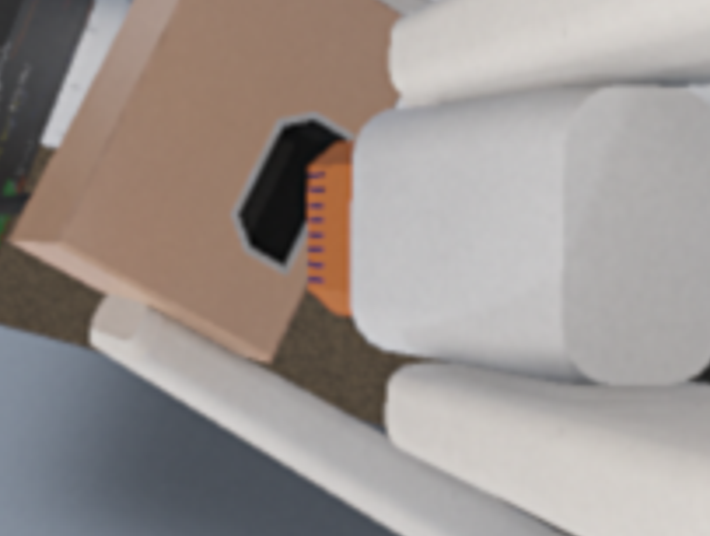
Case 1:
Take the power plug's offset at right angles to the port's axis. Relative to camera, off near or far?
Near

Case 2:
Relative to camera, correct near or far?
Far

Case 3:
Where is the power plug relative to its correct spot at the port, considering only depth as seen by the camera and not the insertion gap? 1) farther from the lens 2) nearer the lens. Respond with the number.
2

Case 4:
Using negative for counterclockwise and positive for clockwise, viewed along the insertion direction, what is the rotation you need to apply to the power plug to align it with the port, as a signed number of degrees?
+28°

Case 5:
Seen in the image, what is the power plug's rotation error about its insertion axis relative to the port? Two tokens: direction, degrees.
anticlockwise 28

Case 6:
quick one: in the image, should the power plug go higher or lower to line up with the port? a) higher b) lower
a

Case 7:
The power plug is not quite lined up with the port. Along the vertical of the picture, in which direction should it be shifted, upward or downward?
Upward
